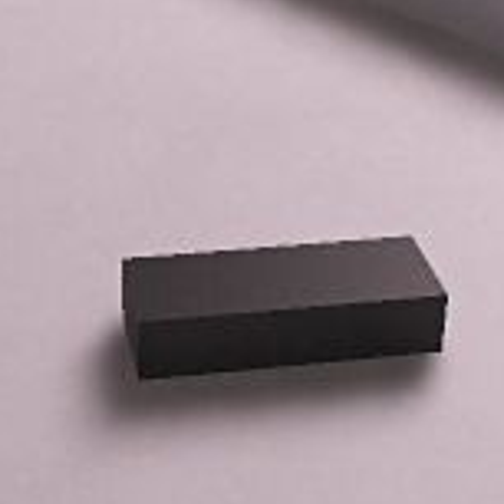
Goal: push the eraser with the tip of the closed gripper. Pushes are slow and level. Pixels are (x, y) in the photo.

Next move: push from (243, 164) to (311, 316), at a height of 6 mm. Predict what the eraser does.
It slides, and turns clockwise by about 40° (seen from above).
